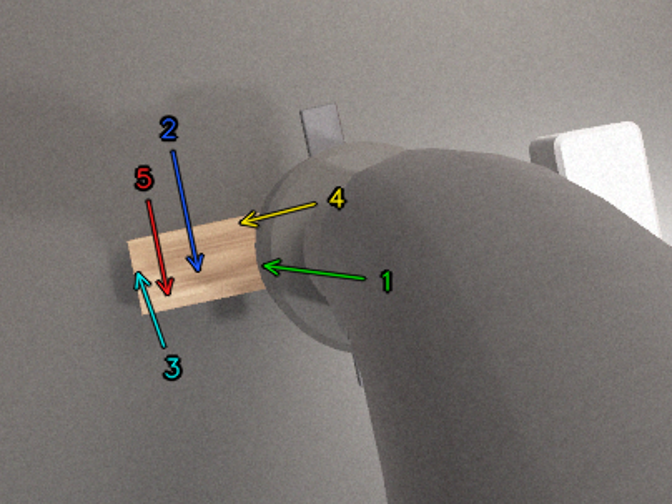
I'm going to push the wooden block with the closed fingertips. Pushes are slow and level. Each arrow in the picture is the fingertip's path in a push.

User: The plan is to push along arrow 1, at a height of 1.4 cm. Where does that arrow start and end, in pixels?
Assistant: From (363, 278) to (265, 265)

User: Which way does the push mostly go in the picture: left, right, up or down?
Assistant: left

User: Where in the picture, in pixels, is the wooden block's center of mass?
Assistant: (210, 260)

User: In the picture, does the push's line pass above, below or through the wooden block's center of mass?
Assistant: Through it

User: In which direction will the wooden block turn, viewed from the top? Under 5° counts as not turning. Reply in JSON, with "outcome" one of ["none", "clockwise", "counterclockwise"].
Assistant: {"outcome": "none"}
